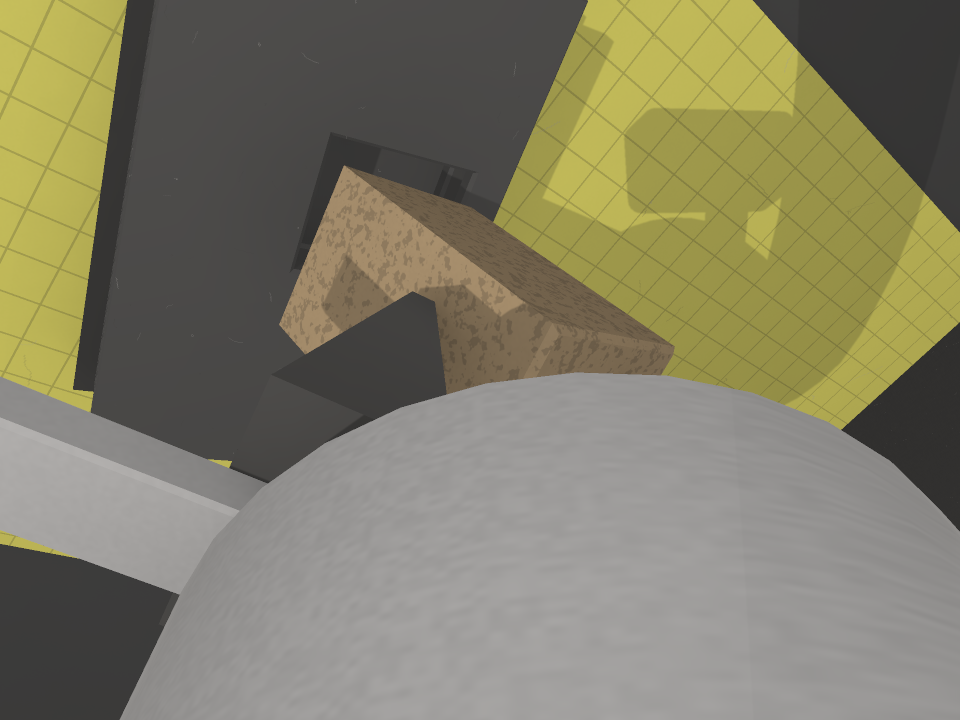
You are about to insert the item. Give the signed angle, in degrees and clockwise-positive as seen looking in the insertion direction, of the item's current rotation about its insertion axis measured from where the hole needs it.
+9.0°

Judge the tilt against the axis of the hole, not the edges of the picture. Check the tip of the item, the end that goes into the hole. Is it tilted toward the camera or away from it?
Toward the camera

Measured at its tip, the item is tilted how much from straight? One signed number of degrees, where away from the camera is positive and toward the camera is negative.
-6.4°

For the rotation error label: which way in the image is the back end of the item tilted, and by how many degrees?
Right, 18.5°

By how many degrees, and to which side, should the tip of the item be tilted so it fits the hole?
18.5° to the right

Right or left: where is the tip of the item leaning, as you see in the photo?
left

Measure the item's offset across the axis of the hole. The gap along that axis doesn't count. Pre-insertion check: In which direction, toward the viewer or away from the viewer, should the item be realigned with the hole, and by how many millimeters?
Away from the viewer, 6.8 mm

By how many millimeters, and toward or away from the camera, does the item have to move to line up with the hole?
6.8 mm away from the camera.

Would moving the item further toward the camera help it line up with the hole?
No

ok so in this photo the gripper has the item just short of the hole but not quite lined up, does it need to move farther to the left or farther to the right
farther to the right
